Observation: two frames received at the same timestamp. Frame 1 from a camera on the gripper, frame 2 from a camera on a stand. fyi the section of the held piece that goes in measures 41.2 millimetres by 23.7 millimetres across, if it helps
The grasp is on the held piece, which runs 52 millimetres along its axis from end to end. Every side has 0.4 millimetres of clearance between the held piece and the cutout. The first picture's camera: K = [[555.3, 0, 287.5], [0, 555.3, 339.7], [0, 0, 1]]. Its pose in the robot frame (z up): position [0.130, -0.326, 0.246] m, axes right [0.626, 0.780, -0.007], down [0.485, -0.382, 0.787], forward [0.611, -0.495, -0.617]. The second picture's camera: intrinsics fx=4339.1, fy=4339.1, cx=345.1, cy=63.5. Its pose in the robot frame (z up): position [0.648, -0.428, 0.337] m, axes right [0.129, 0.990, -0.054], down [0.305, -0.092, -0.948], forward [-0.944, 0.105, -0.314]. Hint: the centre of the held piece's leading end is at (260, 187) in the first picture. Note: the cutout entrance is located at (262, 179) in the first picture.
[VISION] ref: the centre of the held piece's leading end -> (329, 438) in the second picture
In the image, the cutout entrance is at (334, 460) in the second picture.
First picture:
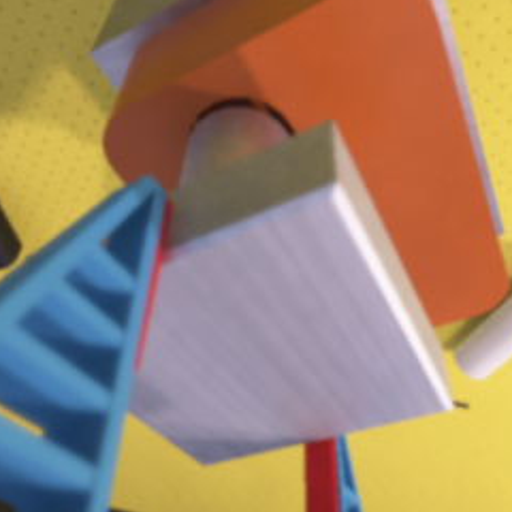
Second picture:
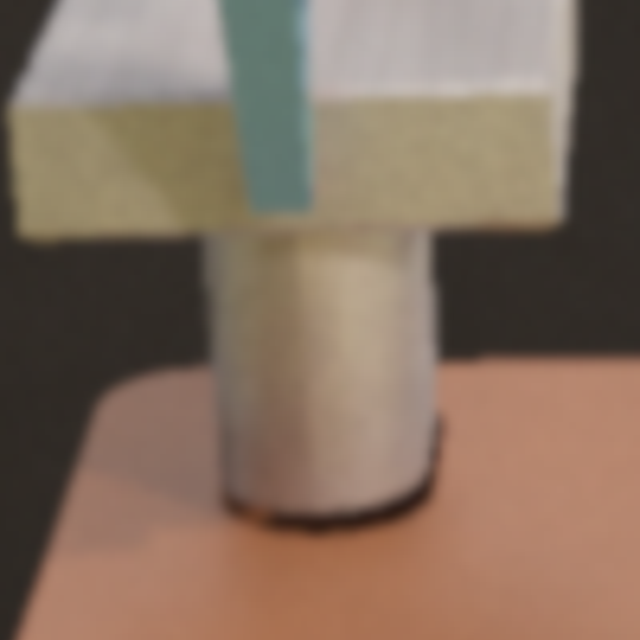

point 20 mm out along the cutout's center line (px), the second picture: (324, 299)
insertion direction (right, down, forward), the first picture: [0.01, -0.79, 0.62]
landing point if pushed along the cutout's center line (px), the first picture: (261, 180)

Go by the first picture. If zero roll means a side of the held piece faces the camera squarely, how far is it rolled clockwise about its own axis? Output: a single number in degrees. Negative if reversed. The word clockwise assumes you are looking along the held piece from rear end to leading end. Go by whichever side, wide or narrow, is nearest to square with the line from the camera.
-32
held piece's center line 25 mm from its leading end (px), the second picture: (317, 235)
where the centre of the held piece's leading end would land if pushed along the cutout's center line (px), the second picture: (331, 460)
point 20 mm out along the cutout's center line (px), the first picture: (259, 236)
